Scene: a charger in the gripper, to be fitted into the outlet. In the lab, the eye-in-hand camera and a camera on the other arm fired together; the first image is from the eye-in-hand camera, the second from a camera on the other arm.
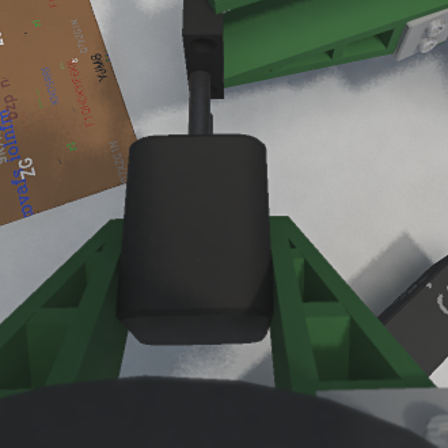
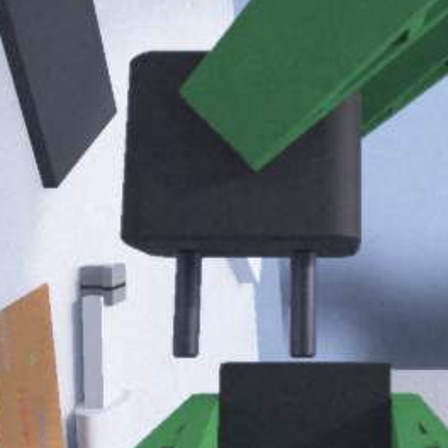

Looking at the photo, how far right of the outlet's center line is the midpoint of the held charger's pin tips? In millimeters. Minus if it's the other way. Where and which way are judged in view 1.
-0.5

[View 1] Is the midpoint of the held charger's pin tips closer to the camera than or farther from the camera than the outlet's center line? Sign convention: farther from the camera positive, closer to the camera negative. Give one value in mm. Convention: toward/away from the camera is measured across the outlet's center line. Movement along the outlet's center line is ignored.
10.2

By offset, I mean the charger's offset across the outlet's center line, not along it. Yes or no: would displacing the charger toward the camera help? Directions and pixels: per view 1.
Yes
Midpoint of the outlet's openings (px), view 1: x=204, y=69
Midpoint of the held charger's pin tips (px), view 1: x=202, y=95
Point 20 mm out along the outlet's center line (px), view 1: x=203, y=160
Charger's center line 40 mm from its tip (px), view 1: x=199, y=285
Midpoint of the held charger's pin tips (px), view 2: x=244, y=358
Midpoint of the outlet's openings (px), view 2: x=306, y=362
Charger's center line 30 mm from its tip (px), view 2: x=248, y=176
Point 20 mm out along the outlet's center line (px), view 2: x=307, y=238
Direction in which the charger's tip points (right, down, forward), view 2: [0.00, 0.98, -0.19]
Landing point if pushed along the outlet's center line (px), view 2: x=243, y=362
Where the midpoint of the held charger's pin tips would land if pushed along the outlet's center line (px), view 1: x=202, y=92
